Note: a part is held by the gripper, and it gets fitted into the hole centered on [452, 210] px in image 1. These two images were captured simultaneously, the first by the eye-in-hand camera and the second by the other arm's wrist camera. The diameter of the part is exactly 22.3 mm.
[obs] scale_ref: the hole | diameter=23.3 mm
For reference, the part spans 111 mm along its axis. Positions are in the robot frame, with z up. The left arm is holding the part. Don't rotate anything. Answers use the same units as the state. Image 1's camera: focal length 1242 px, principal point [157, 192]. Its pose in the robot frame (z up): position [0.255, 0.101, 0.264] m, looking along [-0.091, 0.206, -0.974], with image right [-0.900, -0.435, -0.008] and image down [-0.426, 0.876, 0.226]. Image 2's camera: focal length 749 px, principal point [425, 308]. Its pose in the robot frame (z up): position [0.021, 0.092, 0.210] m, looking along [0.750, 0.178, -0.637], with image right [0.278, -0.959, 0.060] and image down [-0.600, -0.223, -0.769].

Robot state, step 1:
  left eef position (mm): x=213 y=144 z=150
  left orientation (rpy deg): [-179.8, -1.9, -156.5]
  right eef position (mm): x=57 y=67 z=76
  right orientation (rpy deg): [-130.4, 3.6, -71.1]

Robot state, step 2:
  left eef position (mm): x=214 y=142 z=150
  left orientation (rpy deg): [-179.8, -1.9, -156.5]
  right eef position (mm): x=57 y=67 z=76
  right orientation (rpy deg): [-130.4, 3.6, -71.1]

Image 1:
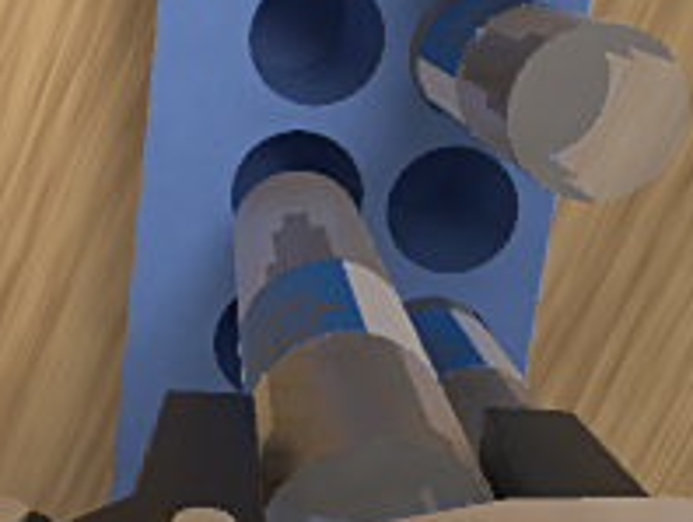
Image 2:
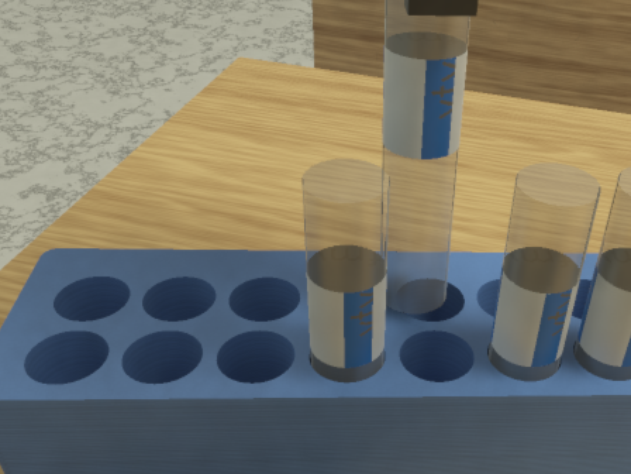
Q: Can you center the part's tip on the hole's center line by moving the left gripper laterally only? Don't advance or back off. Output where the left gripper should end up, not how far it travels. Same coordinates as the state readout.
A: x=191 y=127 z=150
